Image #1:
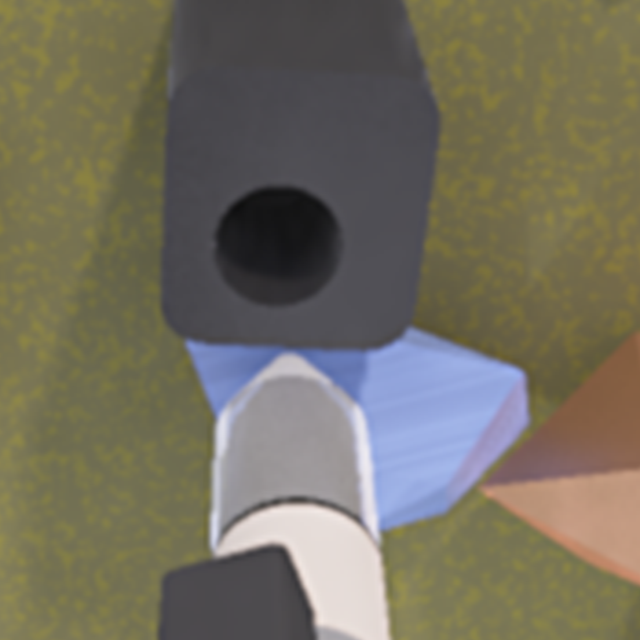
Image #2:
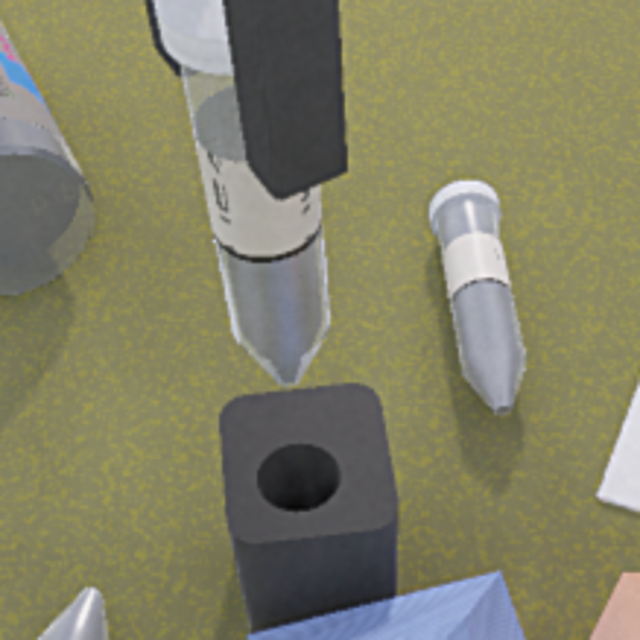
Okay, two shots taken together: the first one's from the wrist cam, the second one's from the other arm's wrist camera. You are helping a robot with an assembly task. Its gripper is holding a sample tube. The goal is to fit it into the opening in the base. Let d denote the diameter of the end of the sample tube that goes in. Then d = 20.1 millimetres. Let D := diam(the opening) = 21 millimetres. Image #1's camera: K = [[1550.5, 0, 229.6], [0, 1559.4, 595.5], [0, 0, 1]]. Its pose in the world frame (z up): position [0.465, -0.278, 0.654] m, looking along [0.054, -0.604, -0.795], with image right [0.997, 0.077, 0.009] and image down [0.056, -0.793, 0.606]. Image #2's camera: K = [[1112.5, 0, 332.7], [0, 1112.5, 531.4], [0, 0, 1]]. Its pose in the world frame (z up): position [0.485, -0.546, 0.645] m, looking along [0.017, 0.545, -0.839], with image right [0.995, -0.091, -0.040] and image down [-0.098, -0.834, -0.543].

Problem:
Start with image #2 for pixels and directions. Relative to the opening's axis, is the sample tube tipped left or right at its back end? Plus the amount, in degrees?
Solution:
Left, 1°
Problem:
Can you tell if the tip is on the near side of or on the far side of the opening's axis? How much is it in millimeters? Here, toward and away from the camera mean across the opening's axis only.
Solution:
Near side, 0.9 mm
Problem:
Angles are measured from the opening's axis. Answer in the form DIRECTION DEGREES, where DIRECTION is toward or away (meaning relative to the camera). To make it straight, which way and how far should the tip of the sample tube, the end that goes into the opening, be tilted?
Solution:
toward 2
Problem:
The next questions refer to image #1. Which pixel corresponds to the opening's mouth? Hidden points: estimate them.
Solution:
[278, 247]
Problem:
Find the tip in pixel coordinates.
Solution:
[289, 370]
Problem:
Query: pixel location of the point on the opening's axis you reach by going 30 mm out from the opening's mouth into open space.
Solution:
[284, 336]
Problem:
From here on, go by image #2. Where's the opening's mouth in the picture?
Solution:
[298, 477]
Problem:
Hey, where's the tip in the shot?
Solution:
[289, 377]
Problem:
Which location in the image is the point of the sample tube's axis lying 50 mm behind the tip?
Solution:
[264, 201]
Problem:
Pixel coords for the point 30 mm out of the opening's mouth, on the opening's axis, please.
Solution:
[289, 399]
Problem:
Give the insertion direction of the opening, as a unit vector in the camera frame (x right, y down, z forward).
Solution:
[0.04, 0.54, 0.84]
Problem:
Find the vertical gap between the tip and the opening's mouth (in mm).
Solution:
38.2 mm
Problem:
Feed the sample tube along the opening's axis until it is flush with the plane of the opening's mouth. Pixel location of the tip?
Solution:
[300, 479]
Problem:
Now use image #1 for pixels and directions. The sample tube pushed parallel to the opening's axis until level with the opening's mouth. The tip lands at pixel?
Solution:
[279, 252]
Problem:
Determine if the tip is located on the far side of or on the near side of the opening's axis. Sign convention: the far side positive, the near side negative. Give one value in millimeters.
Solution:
0.9
